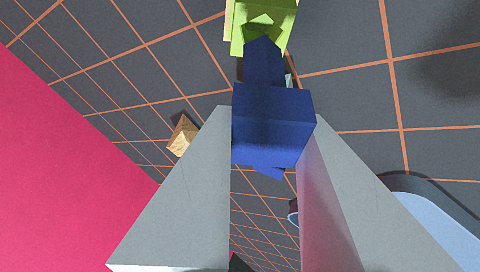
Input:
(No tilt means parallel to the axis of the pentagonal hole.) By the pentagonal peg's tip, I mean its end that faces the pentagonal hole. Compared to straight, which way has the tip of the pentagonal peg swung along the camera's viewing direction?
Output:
Away from the camera
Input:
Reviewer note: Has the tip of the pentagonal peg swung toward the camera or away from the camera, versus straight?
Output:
The tip has swung 4° away from the camera.
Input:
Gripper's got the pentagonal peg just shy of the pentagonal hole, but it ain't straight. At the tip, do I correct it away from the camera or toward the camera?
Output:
Toward
